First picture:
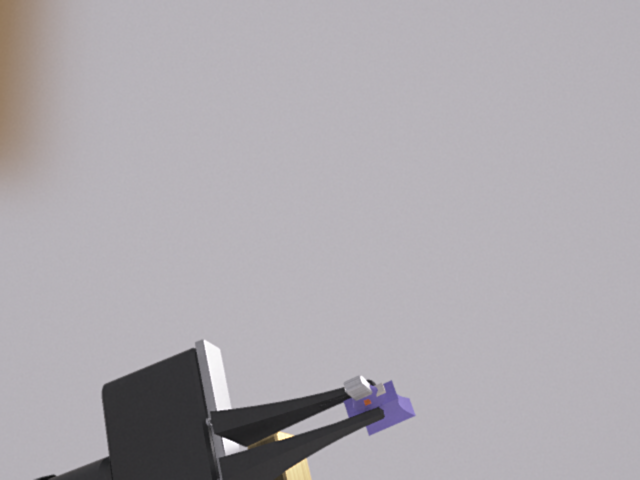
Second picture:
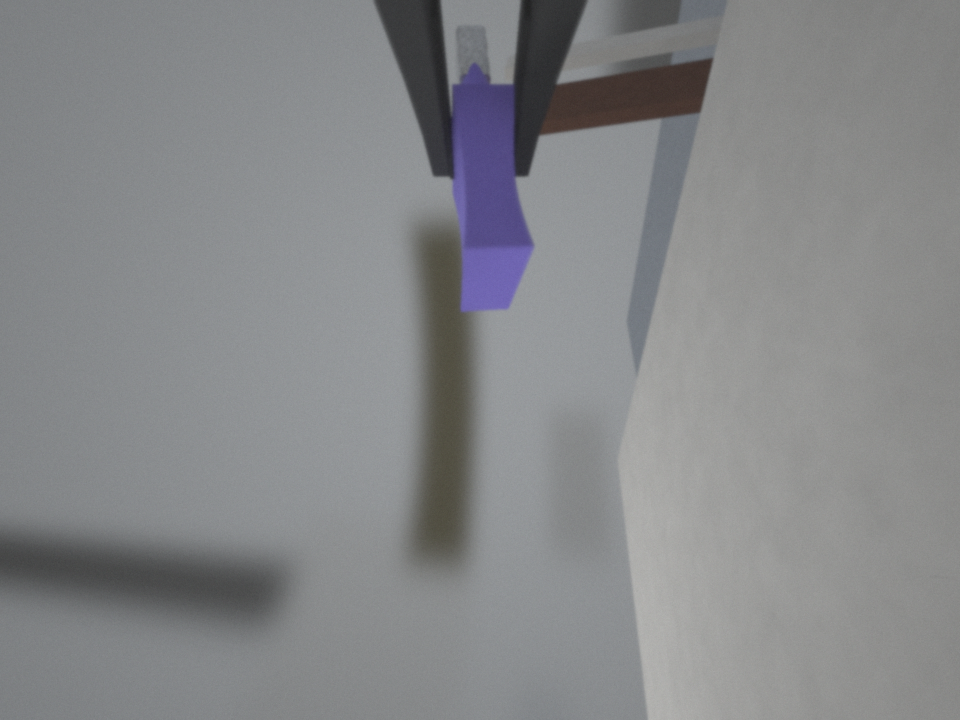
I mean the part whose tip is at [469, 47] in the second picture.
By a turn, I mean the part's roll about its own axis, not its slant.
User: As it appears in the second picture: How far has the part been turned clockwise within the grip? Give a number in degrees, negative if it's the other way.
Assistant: 4
